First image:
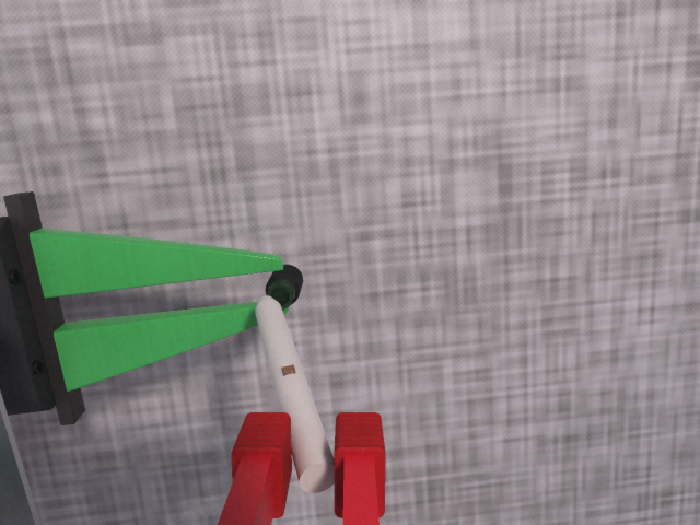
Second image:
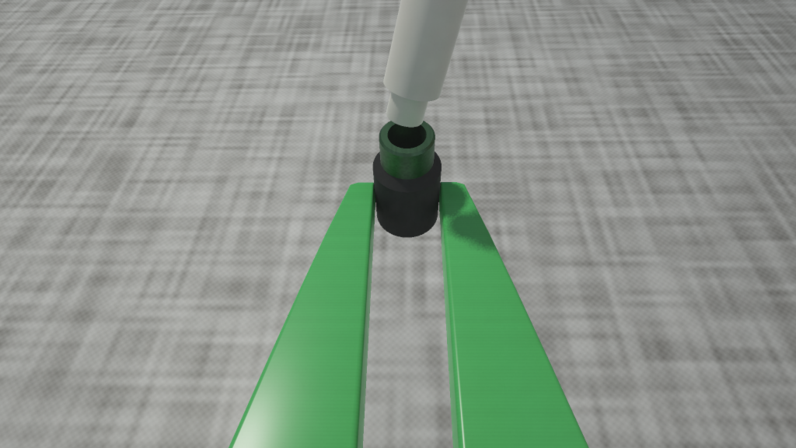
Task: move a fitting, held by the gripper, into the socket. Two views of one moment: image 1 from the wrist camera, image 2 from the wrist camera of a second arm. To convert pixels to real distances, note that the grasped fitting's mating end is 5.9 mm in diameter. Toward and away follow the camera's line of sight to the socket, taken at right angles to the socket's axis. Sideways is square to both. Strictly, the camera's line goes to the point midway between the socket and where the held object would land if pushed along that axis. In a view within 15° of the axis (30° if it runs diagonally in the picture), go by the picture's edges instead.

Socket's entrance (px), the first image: (279, 296)
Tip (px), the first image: (266, 302)
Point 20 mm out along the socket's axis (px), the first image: (272, 315)
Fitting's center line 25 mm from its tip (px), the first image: (278, 343)
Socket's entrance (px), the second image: (407, 134)
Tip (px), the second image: (404, 117)
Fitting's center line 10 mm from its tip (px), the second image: (420, 56)
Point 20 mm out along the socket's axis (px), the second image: (406, 30)
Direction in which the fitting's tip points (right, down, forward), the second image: [-0.22, 0.76, 0.61]
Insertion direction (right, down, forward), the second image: [0.02, 0.59, 0.81]
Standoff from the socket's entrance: 0.0072 m
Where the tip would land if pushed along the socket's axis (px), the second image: (404, 150)
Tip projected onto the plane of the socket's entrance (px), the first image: (269, 296)

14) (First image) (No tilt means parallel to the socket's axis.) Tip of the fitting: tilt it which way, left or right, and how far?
20° to the right

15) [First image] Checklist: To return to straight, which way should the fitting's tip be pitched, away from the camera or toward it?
The tip should be pitched 4° away from the camera.

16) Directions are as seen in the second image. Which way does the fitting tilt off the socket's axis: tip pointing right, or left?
Left

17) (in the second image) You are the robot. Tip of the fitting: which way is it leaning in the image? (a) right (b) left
b
